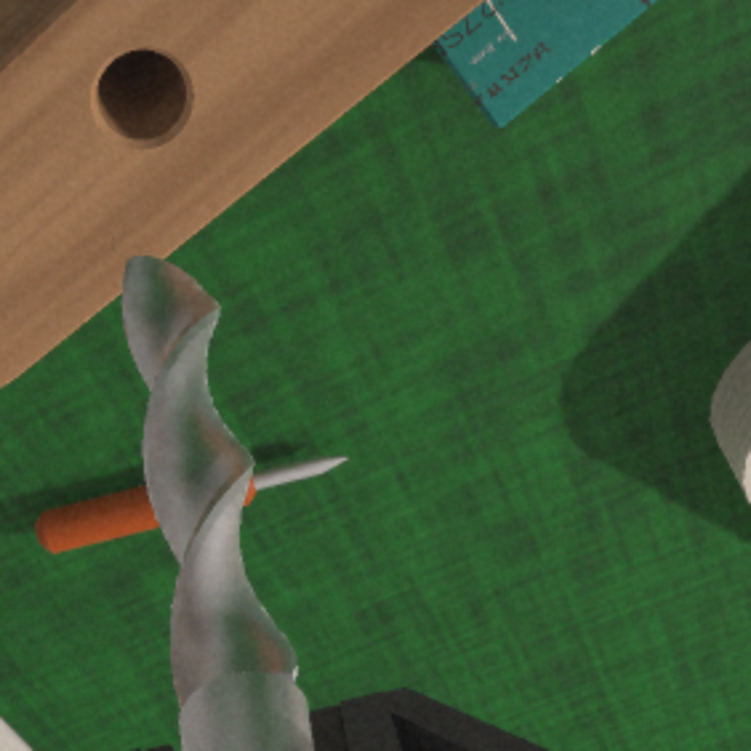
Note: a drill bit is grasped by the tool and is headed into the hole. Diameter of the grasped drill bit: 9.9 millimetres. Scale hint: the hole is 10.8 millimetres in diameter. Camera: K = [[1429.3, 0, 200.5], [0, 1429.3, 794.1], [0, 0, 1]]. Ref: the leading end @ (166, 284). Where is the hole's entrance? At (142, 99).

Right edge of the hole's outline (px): (186, 90)
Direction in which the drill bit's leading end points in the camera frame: [-0.11, -0.77, 0.63]
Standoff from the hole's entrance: 38 mm
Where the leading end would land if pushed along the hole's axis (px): (137, 107)
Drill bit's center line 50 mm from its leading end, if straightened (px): (222, 627)

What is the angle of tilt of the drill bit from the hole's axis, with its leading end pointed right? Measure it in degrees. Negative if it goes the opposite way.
0

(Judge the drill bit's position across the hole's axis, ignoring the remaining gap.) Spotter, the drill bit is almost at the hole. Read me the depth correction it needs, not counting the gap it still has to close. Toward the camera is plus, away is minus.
+1 mm

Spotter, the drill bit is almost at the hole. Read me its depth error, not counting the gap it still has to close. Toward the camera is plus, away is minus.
-1 mm

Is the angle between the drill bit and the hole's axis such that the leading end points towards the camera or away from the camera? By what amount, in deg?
Away, 1°
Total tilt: 1°
